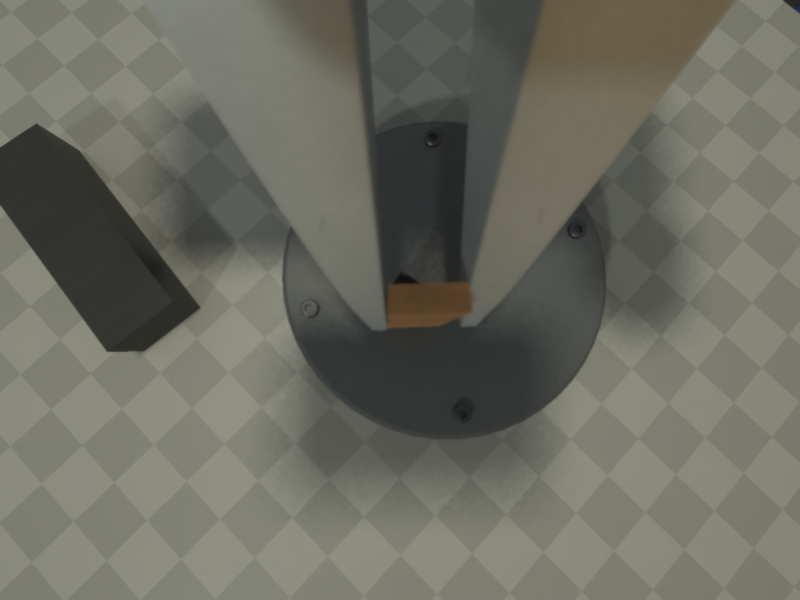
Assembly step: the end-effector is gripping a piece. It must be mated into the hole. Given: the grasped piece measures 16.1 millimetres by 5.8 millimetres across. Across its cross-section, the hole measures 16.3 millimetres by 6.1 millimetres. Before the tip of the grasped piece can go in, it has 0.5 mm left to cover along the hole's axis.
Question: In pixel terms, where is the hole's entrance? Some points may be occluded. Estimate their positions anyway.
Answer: (418, 293)
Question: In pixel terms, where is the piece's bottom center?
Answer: (411, 317)
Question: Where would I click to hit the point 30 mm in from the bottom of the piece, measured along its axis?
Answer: (424, 304)
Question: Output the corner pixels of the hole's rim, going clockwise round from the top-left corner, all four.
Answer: (401, 270), (446, 300), (435, 316), (390, 286)
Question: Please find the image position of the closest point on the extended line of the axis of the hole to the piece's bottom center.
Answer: (418, 293)
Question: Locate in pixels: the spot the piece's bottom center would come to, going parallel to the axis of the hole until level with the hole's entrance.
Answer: (411, 317)
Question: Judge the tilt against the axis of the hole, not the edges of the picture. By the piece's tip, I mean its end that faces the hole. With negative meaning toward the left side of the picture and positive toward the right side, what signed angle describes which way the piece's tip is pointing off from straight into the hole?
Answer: -2°
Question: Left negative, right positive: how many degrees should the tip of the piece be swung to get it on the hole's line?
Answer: 2°
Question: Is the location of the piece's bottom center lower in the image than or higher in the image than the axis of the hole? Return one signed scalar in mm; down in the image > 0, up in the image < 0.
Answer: 7
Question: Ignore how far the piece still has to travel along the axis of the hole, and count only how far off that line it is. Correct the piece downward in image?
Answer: No
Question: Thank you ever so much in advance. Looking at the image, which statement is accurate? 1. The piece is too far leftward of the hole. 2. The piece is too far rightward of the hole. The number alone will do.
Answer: 1
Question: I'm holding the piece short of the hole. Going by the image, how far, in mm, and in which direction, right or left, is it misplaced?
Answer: 2 mm, left
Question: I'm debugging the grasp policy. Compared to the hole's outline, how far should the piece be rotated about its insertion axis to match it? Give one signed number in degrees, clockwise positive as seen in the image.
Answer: 36°
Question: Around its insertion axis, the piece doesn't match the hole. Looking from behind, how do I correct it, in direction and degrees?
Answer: Clockwise by 36°
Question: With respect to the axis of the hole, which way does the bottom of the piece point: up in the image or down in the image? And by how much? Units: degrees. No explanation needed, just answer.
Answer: 0°
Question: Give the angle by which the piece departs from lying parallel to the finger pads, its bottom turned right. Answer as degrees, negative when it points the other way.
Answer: -4
